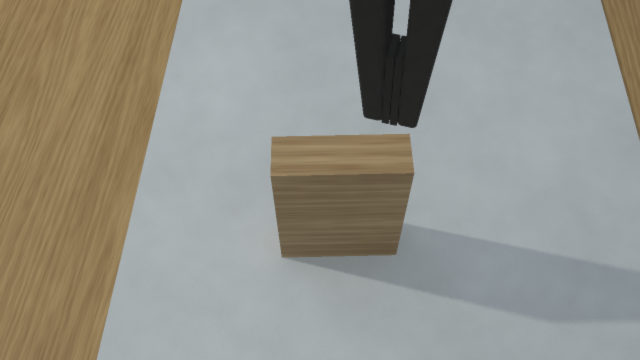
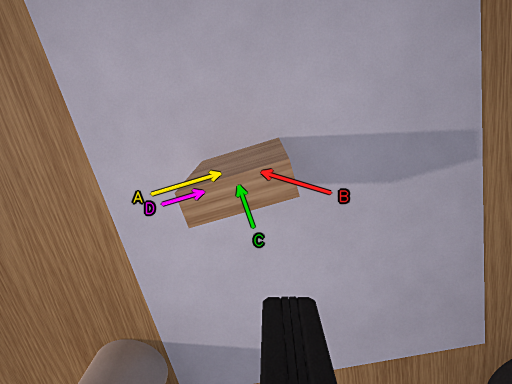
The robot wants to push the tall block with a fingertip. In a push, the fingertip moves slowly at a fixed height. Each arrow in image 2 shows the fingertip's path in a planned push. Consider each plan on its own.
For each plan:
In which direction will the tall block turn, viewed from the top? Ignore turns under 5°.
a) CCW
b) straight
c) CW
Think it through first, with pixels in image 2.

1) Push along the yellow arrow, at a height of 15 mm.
Center of mass: [241, 175]
Path: [152, 193] to [219, 173]
The line of the push goes through the center of mass.
That leaves almost no lever to turn it.
Answer: b

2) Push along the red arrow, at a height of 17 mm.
Center of mass: [241, 175]
Path: [329, 192] to [262, 172]
Looking along the push, its line passes 1 mm right of the center of mass.
The fingertip meets that side 56° from head-on, so it slides along it, and the force ends up right of the center of mass.
That turns it counterclockwise.
Answer: a
